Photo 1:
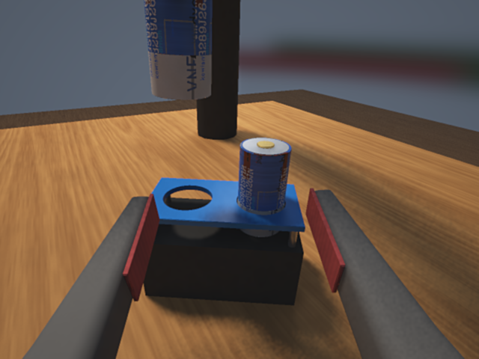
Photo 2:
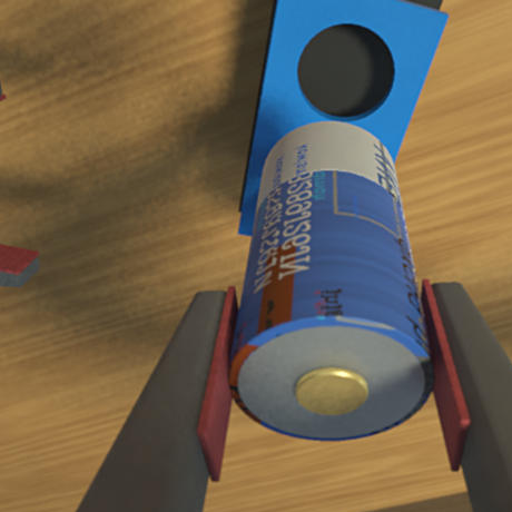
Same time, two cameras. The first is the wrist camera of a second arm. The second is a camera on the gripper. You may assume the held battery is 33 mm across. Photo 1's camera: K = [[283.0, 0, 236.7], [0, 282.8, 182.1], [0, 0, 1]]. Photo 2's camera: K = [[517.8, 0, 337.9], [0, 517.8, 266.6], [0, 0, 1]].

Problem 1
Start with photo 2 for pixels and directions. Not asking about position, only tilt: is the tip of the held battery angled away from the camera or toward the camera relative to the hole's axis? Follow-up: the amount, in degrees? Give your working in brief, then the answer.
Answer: If it were straight, the held battery would be seen about 31° from end-on
It's seen about 32° from end-on
Its rear end leans 32 - 31 = 1° away from the camera, so its tip points toward the camera
=> 1° toward
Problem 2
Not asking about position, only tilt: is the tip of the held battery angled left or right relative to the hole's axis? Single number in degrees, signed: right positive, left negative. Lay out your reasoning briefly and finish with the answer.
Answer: Tip at (329, 182)
50 mm back along its center line: (331, 336)
If it were straight, that would be at (336, 332)
The difference has a component of 6.2 px left
At about 5.71 px/mm, that's 6.2 / 5.71 = 1.1 mm
Its rear end leans asin(1.1 / 50) = 1° that way, so its tip points right
=> 1
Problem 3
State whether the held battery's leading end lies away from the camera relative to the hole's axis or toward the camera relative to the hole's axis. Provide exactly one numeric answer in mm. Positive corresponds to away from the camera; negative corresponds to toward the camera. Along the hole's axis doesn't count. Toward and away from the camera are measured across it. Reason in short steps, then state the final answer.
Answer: Photo 2: tip at (329, 182), hole at (346, 75)
Photo 1: tip at (182, 93), hole at (188, 196)
Let g be the gap along the axis, d the offset away from photo 2's camera, and s the offset to the right in photo 2
s ≈ -7.8 mm
In photo 2 it looks 24.0 mm out along the axis: 0.35 g + 0.94 d + 0.05 s = 24.0
In photo 1 it looks 58.9 mm out along the axis: 0.86 g + 0.06 d + 0.51 s = 58.9
Solving: g = 73.2 mm, d = -1.3 mm
=> -1.3
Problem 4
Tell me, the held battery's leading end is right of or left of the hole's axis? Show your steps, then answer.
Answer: Tip at (329, 182), hole at (346, 75)
Gap along the axis ≈ 73.1 mm
Pushed straight in, it lands at (323, 75)
Its miss has a component of 22.0 px left
Scale that way ≈ 2.81 px/mm
Offset = 22.0 / 2.81 = 7.8 mm
=> left
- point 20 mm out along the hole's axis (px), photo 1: (186, 171)
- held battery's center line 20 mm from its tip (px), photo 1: (180, 55)
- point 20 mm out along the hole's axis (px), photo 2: (349, 97)
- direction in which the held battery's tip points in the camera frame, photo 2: [-0.02, -0.66, 0.75]
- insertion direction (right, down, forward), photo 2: [-0.04, -0.65, 0.76]
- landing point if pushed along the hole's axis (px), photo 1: (188, 202)
